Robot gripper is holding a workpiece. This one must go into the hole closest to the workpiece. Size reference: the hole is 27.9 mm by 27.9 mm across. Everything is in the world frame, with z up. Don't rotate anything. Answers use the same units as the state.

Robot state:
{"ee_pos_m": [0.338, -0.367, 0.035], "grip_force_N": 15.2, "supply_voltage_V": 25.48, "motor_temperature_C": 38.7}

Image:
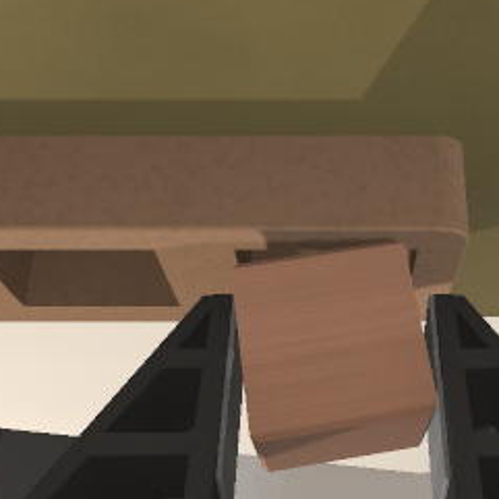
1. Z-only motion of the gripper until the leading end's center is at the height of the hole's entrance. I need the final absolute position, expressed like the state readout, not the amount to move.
[0.338, -0.367, 0.033]

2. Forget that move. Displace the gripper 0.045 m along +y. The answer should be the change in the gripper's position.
[0.000, 0.045, 0.000]
